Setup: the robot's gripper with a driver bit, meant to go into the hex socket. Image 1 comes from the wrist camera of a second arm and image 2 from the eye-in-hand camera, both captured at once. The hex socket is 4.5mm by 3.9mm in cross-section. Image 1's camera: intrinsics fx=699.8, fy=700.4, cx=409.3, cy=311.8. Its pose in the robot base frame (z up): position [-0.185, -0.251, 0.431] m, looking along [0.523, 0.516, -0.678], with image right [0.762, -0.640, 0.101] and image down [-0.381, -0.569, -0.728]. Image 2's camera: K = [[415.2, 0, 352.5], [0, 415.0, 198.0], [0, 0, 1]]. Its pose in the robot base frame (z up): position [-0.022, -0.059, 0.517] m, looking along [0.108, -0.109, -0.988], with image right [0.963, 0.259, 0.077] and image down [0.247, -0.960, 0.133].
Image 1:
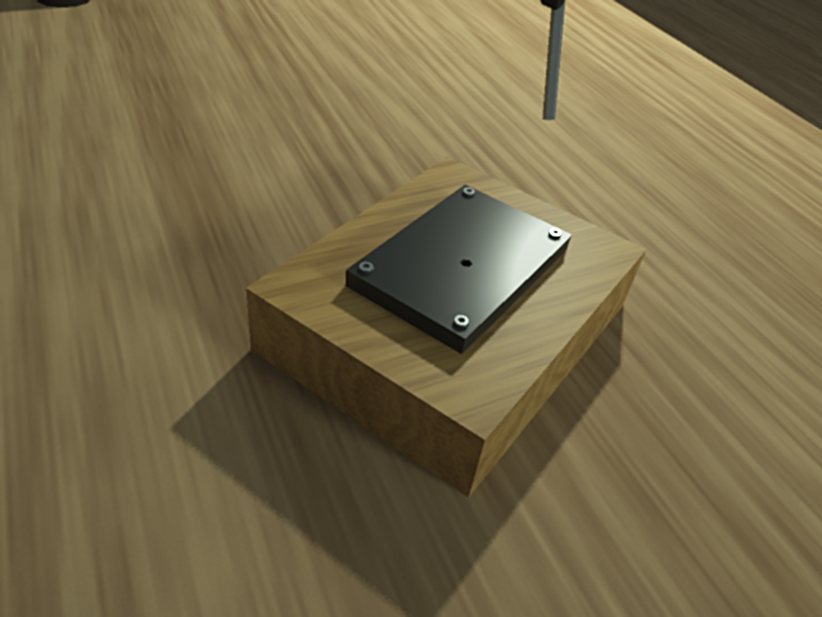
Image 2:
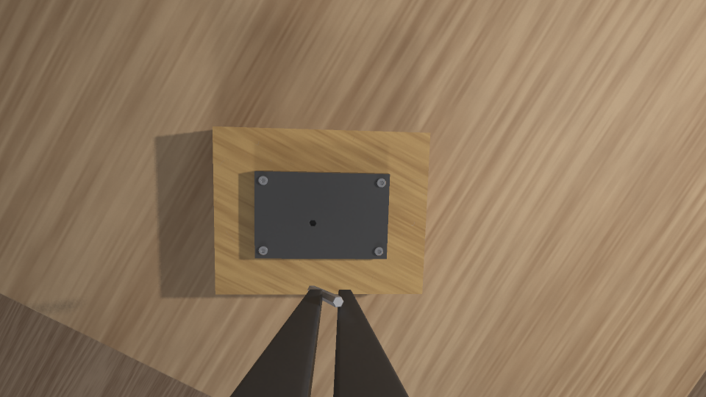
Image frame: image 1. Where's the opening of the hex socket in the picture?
[466, 263]
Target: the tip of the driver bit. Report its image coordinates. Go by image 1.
[548, 119]
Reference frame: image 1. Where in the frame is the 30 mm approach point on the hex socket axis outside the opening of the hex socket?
[478, 200]
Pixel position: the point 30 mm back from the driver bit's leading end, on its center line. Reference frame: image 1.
[557, 19]
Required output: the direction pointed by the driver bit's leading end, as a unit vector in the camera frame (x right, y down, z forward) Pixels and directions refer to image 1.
[0.00, 0.91, 0.42]
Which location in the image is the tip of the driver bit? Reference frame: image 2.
[311, 289]
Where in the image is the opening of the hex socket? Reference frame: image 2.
[312, 223]
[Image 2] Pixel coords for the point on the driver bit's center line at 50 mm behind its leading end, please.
[335, 300]
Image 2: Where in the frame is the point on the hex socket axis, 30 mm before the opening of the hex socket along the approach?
[311, 233]
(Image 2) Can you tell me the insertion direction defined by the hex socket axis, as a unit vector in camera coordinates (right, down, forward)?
[-0.08, -0.13, 0.99]
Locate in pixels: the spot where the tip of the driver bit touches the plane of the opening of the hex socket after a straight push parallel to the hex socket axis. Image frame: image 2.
[313, 251]
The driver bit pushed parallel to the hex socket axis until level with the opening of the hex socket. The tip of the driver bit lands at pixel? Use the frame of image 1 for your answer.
[506, 282]
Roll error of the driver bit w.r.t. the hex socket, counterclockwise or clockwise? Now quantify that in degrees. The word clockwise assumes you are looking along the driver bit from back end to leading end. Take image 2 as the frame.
Hard to tell from this view: probably between 8.0 degrees clockwise and 28.0 degrees counterclockwise. I'd look again from closer, or from another side.
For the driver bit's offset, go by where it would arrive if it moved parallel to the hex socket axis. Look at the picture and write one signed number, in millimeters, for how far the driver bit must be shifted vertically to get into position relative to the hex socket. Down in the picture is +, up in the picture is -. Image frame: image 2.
-18.4 mm
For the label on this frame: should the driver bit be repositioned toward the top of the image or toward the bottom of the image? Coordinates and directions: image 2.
Top
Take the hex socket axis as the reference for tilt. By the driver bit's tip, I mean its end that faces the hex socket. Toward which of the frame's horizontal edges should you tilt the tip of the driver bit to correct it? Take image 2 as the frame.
Toward the top edge
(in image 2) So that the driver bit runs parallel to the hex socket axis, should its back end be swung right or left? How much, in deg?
Left, 11.3 degrees
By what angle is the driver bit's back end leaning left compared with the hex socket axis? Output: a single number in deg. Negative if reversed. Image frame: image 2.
-11.3
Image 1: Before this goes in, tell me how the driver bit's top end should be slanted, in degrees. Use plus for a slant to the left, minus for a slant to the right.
-9.2°
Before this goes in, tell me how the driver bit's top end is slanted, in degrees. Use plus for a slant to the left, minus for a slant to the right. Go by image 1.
+9.2°
